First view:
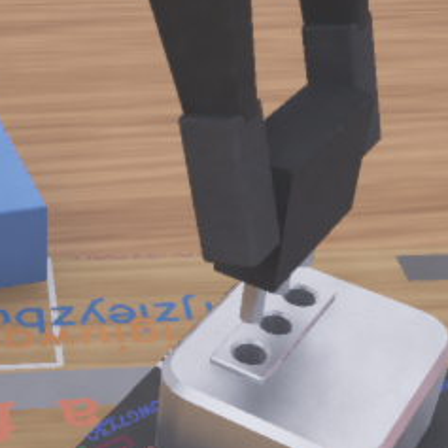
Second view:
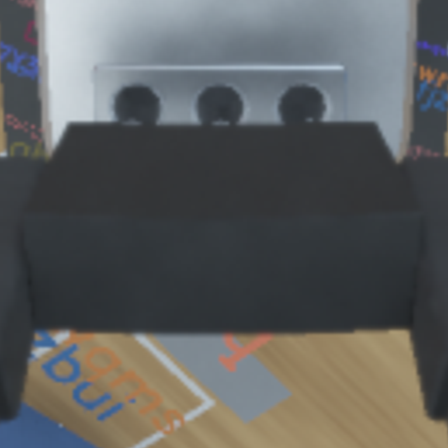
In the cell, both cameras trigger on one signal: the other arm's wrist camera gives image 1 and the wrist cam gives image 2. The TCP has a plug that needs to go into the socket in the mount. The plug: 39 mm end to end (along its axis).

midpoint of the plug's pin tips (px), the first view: [277, 288]
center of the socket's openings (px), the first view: [276, 322]
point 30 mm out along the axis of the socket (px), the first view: [297, 202]
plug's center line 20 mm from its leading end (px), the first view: [291, 206]
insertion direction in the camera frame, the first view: [-0.06, 0.76, 0.65]
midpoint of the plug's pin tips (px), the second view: [221, 137]
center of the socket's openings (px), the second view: [219, 109]
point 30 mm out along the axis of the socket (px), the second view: [219, 193]
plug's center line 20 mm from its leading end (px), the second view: [221, 198]
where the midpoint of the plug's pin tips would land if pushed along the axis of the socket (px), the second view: [221, 116]
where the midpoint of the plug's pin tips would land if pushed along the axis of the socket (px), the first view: [271, 321]
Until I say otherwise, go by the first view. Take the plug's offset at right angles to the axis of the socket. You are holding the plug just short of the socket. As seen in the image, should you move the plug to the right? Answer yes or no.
Yes
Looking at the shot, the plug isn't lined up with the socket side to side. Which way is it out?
Left
